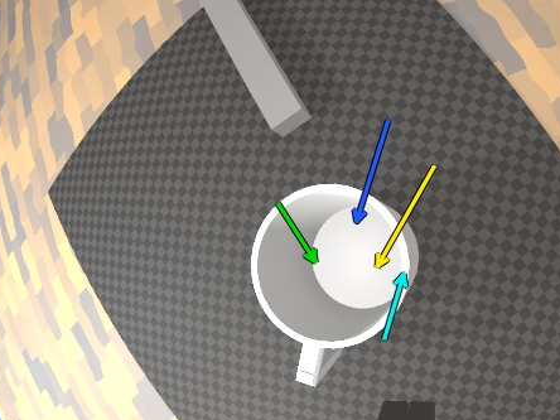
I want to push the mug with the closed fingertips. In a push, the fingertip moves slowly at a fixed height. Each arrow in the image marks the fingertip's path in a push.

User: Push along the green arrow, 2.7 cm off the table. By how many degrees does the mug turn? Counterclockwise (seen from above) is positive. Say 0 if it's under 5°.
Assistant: 8
